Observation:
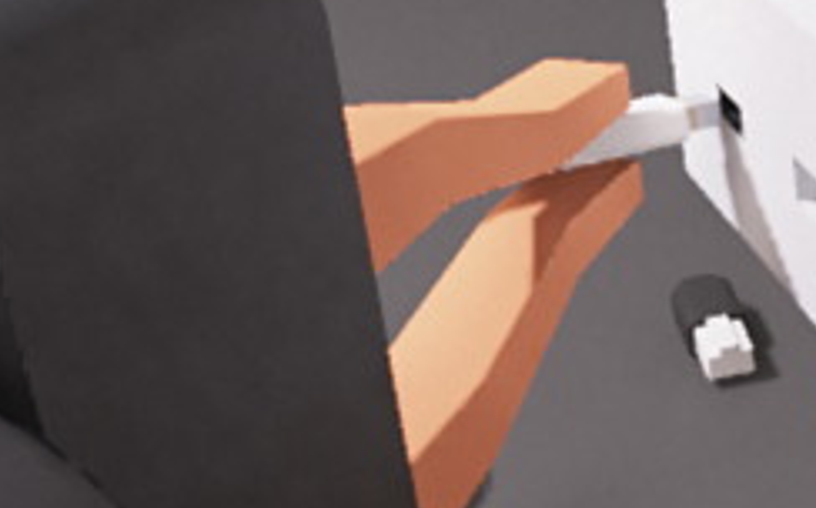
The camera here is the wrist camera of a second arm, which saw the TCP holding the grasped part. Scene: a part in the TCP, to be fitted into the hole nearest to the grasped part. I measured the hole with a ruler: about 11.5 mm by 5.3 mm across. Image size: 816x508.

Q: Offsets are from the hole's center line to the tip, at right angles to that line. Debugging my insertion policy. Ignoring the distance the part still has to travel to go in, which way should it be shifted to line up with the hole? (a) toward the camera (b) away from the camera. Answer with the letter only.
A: a

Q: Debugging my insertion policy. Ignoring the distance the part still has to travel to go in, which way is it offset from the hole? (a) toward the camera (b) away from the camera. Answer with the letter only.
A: b

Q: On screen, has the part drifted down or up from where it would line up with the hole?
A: Up

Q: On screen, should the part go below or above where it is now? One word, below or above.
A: below
